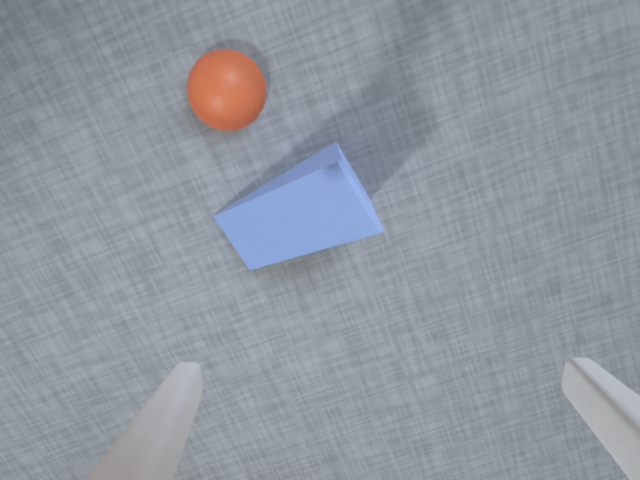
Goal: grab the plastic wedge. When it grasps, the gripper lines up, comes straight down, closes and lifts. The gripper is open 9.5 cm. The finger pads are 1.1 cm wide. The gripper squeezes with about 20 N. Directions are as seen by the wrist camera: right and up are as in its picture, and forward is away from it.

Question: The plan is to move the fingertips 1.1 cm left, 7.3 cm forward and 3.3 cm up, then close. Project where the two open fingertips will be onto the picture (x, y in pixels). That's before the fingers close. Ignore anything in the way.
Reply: [216, 248] and [449, 246]

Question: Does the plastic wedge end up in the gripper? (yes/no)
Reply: no
